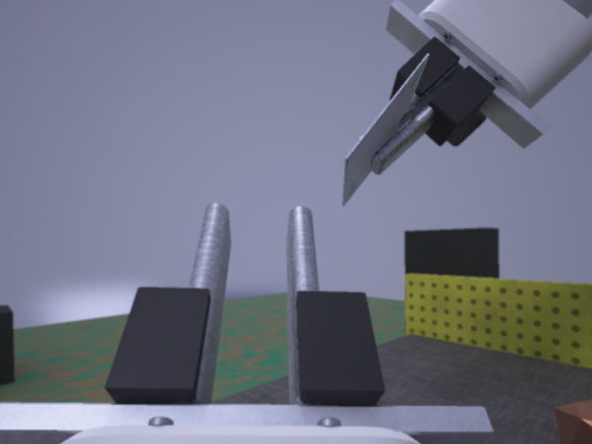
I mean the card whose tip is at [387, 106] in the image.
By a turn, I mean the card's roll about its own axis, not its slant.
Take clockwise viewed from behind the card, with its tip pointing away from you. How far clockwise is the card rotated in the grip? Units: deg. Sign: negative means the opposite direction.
9
